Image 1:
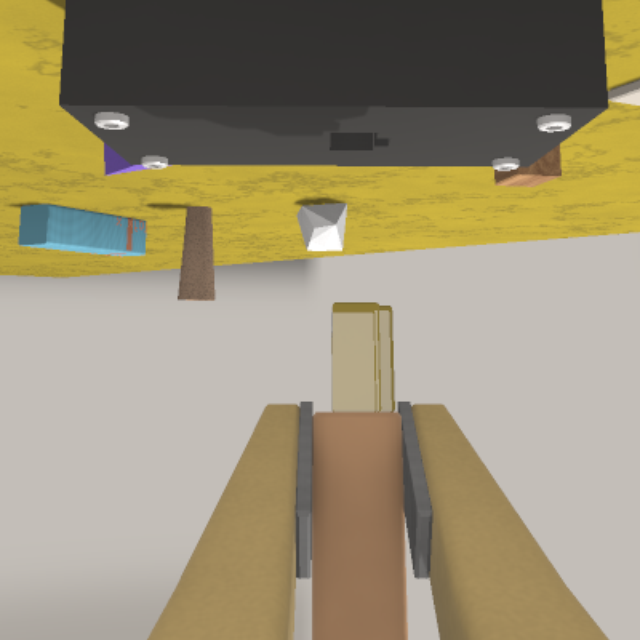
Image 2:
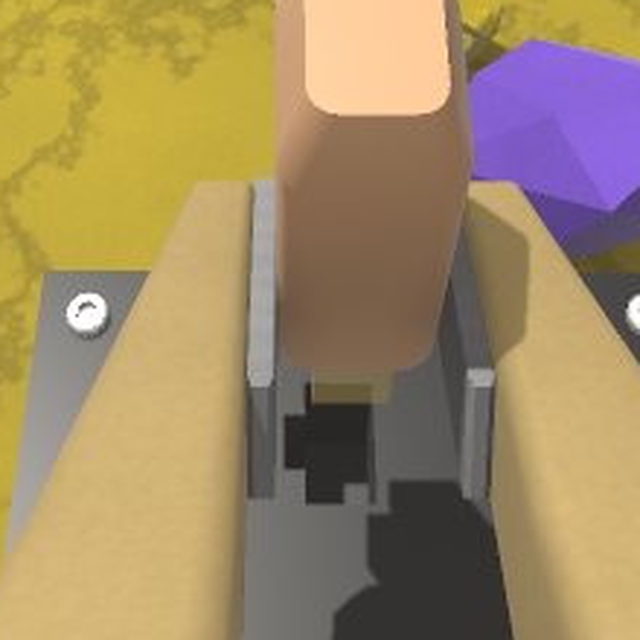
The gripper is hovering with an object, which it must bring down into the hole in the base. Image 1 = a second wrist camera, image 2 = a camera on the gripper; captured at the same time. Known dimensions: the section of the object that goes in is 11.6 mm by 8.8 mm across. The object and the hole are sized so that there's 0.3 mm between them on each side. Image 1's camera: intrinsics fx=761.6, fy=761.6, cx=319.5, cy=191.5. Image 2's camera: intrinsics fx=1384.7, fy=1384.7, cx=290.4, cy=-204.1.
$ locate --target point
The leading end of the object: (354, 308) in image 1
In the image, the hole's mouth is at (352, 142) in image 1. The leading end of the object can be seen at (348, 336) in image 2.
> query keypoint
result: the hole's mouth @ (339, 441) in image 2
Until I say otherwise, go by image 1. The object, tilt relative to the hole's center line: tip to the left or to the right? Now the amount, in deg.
Left, 1°
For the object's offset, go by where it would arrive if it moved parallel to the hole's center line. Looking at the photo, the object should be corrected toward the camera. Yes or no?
No
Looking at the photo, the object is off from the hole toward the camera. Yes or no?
Yes
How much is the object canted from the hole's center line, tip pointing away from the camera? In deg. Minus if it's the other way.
7
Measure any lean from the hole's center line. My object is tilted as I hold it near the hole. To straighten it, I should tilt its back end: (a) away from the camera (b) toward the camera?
a
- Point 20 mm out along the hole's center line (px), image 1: (353, 269)
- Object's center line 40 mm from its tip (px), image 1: (357, 605)
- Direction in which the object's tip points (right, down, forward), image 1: [0.00, -0.96, 0.28]
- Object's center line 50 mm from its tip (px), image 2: (373, 48)
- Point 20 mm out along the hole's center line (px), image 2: (346, 351)
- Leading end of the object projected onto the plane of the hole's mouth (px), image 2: (339, 456)
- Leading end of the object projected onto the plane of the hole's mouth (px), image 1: (353, 139)
